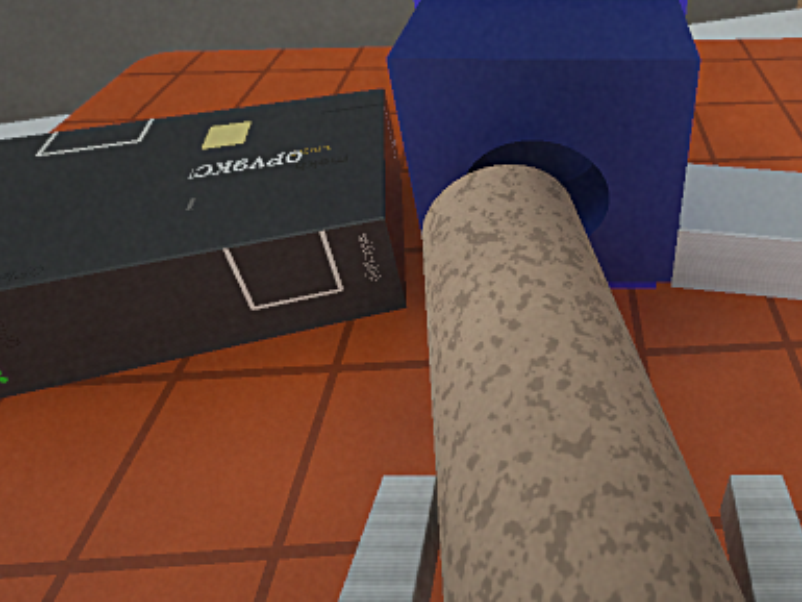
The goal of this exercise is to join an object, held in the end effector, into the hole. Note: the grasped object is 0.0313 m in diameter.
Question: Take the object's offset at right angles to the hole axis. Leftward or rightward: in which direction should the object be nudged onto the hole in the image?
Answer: Rightward
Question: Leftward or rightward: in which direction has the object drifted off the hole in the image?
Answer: Leftward
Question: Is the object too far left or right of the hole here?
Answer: left
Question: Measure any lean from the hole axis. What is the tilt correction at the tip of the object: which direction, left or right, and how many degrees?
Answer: Right, 15°
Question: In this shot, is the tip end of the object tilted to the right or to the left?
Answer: It's tilted to the left.
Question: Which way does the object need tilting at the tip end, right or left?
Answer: Right
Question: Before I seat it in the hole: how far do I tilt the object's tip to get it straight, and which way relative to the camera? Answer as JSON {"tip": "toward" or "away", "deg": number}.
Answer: {"tip": "toward", "deg": 7}
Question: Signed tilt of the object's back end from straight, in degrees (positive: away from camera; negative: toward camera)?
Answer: -7°
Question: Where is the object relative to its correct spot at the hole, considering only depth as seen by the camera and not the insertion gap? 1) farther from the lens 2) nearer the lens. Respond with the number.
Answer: 2
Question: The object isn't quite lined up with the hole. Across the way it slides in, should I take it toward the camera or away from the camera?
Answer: away
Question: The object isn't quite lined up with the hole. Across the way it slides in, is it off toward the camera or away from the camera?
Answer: toward
